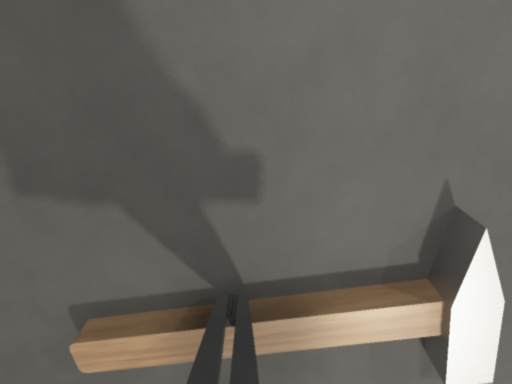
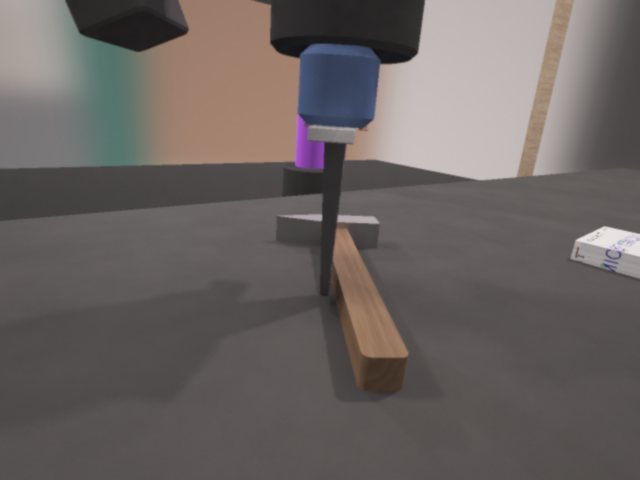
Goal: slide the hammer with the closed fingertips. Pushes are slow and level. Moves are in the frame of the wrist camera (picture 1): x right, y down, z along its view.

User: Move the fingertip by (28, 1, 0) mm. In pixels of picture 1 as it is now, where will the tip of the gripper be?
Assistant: (289, 299)

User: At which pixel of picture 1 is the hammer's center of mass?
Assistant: (434, 314)

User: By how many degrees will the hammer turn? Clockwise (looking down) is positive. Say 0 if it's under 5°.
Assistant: 0
